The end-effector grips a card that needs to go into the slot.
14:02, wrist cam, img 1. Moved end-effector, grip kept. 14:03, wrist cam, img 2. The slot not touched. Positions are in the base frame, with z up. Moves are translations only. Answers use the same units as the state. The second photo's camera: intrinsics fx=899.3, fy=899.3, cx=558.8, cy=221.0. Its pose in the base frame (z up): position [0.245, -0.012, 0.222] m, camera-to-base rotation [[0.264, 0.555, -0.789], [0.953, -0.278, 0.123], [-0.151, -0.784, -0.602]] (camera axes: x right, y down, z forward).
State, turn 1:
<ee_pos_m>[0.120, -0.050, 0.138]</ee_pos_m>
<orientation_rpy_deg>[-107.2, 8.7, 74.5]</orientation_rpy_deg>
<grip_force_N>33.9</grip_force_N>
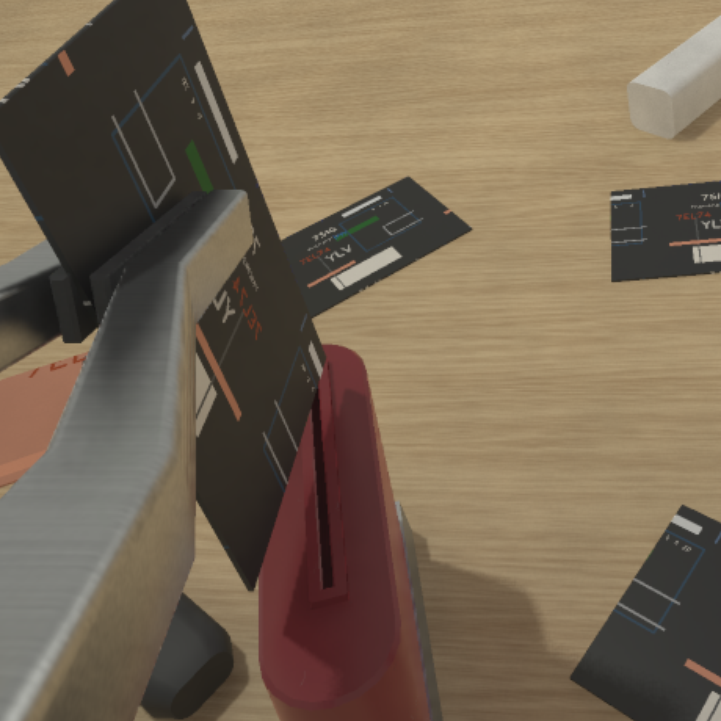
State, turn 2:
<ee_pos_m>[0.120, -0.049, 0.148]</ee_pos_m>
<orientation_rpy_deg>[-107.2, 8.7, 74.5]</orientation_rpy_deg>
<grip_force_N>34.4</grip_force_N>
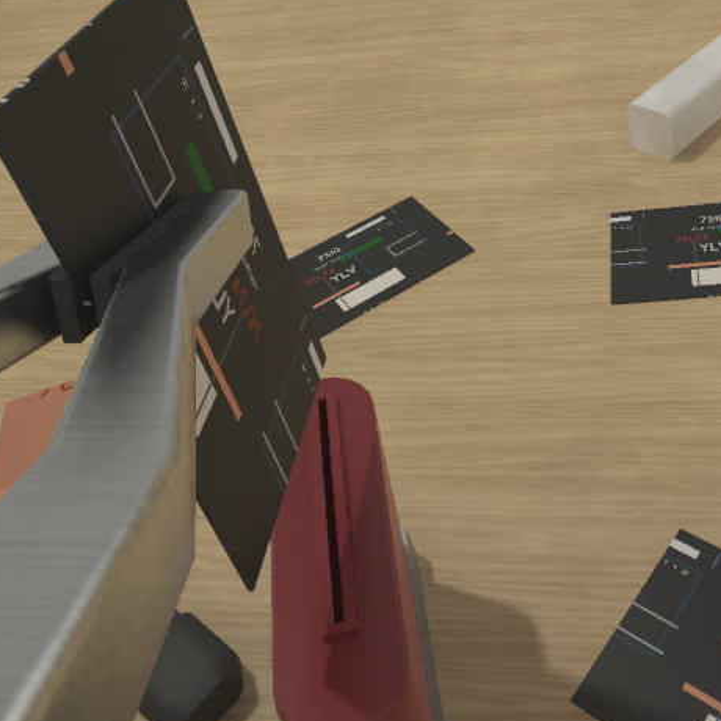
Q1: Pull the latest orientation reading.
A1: [-107.2, 8.7, 74.5]

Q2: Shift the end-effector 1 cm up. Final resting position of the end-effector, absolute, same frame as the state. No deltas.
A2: [0.120, -0.049, 0.158]
